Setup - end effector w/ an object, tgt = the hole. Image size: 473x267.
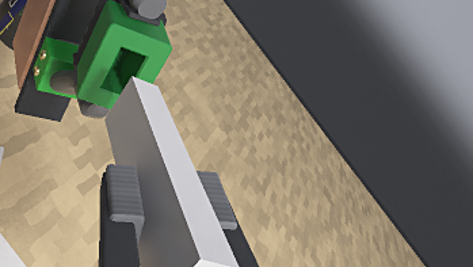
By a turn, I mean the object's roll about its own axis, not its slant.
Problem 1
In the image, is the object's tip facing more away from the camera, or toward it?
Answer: Away

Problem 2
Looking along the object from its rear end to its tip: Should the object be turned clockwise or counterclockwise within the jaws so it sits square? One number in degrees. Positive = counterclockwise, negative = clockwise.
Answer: 21

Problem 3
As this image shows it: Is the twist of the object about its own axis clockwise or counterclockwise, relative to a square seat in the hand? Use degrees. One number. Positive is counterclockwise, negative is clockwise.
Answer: -21

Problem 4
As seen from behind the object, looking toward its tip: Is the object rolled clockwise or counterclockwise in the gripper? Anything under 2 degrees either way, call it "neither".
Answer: Clockwise
